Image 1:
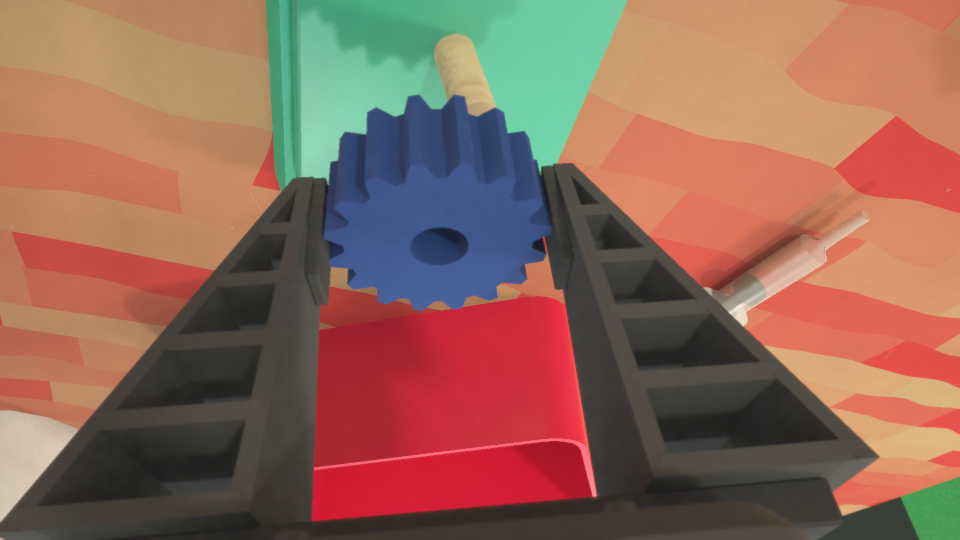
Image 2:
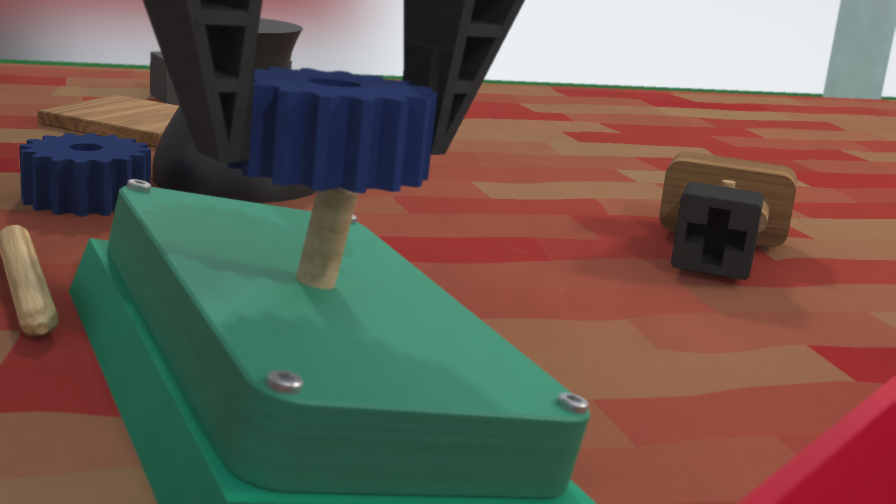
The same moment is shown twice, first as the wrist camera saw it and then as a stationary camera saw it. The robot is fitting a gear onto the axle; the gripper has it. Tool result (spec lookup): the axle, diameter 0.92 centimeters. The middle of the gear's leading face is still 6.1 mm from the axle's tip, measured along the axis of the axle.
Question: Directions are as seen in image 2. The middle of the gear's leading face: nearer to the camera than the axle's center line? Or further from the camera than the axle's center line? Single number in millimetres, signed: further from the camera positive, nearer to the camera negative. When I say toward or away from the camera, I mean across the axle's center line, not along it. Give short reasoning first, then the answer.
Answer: Image 2: leading end at (327, 169), axle at (338, 188)
Image 1: leading end at (435, 179), axle at (476, 119)
Let g be the gap along the axis, d the offset away from image 2's camera, and s the offset to the right in image 2
s ≈ -3.2 mm
In image 2 it looks 3.5 mm out along the axis: 0.98 g + 0.19 d = 3.5
In image 1 it looks -12.1 mm across the axis (right is positive): 0.76 d + 0.64 s = -12.1
Solving: g = 6.1 mm, d = -13.2 mm
=> -13.2

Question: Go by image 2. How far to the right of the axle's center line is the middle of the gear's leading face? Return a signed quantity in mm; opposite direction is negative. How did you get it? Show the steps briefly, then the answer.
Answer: Leading end at (327, 169), axle at (338, 188)
Gap along the axis ≈ 6.1 mm
Pushed straight on, it lands at (321, 196)
Its miss has a component of 14.9 px to the left
Scale that way ≈ 4.59 px/mm
Offset = 14.9 / 4.59 = 3.2 mm
=> -3.2

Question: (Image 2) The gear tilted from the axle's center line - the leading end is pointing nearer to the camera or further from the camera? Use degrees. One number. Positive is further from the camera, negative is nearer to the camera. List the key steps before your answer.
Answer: Leading end at (327, 169)
10 mm back along its center line: (331, 122)
If it were straight, that would be at (339, 123)
The difference has a component of 0.2 px nearer to the camera
At about 0.65 px/mm, that's 0.2 / 0.65 = 0.3 mm
Its back end leans asin(0.3 / 10) = 2° that way, so its leading end points further from the camera
=> 2

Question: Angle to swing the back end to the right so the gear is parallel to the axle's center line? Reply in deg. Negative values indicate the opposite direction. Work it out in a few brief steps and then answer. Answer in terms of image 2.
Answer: Leading end at (327, 169)
10 mm back along its center line: (331, 122)
If it were straight, that would be at (339, 123)
The difference has a component of 7.4 px to the left
At about 4.8 px/mm, that's 7.4 / 4.8 = 1.5 mm
Its back end leans asin(1.5 / 10) = 9° that way, so its leading end points to the right
=> 9

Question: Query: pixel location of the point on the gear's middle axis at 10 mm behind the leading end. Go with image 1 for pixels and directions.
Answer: (437, 214)

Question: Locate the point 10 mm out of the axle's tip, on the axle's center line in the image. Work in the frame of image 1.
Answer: (488, 154)

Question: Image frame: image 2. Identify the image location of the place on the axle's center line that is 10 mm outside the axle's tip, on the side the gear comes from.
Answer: (349, 145)

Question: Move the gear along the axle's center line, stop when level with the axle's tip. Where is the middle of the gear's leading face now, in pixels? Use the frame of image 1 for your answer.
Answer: (429, 158)

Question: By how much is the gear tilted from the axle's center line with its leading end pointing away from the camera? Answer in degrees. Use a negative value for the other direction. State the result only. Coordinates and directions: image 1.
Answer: 5
